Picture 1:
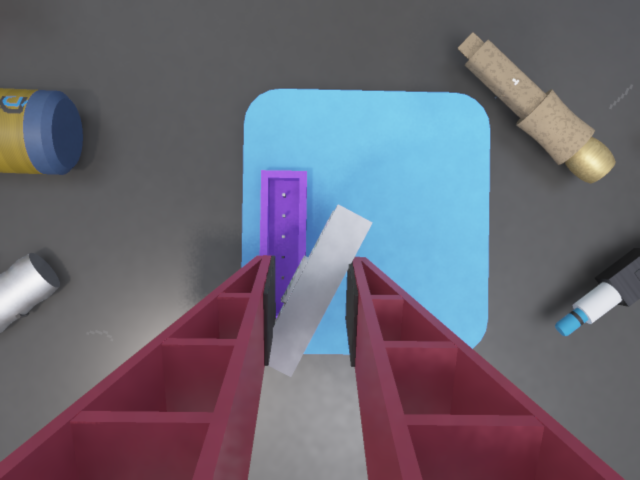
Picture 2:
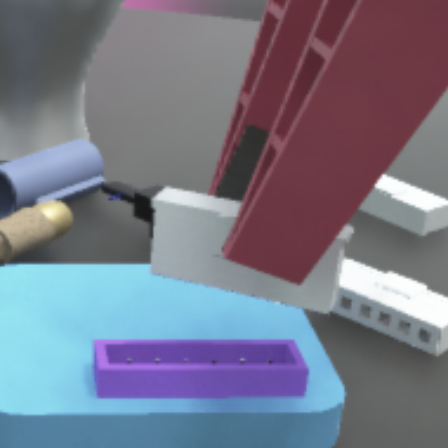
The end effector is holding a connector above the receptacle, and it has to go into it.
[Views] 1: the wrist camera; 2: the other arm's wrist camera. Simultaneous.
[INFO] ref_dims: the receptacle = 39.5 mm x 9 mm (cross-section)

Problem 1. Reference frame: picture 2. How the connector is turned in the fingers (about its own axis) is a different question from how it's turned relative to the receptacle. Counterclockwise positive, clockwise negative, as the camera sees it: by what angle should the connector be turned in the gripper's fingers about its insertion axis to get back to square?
27°

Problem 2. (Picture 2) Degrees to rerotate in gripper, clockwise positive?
-27°

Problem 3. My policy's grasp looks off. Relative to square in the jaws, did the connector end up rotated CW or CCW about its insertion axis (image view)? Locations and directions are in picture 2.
CW

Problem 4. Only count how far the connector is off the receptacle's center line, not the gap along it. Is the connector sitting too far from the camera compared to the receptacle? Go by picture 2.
Yes

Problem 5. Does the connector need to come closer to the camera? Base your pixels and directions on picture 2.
Yes.

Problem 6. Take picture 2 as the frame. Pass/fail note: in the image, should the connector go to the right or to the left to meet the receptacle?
To the left

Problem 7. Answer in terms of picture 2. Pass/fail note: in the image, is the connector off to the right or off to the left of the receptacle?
Off to the right

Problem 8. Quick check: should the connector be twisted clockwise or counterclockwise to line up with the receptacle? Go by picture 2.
counterclockwise

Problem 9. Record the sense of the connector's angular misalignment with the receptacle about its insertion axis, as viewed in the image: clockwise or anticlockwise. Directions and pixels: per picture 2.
clockwise

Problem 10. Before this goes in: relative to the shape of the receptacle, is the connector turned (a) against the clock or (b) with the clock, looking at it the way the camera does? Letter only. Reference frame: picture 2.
b
